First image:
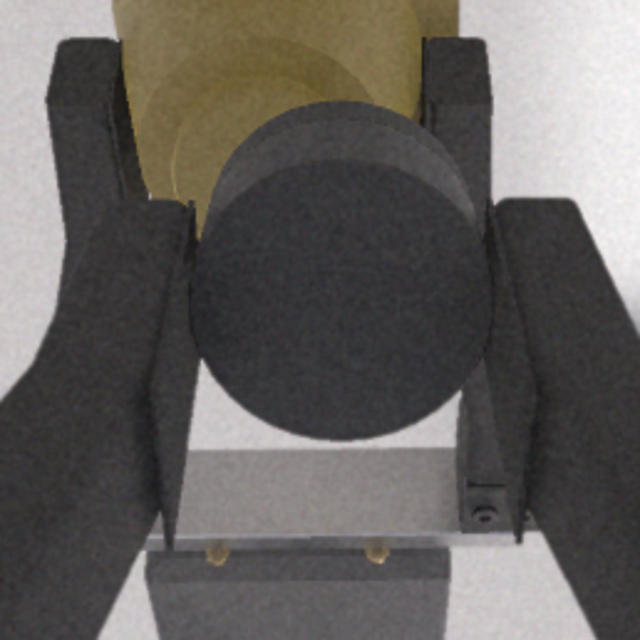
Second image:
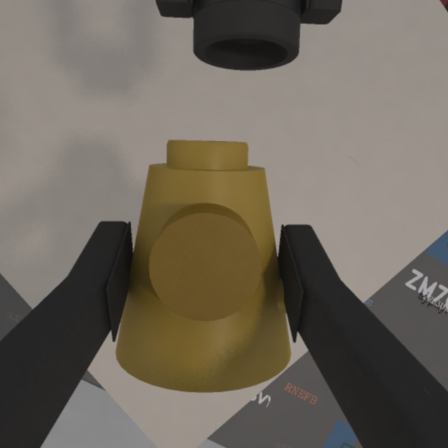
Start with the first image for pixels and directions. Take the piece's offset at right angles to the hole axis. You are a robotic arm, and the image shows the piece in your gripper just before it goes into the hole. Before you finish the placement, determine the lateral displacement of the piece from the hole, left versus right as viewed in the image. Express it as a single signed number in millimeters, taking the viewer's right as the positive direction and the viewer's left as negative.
-10.4 mm
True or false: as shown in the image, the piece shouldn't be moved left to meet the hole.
True
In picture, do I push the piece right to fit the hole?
Yes
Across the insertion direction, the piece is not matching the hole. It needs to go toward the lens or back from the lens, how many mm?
Toward the lens, 2.6 mm.
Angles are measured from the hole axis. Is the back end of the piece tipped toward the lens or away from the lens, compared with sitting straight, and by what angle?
Toward the lens, 9°
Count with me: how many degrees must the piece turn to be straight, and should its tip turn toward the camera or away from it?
9 degrees, toward the camera.
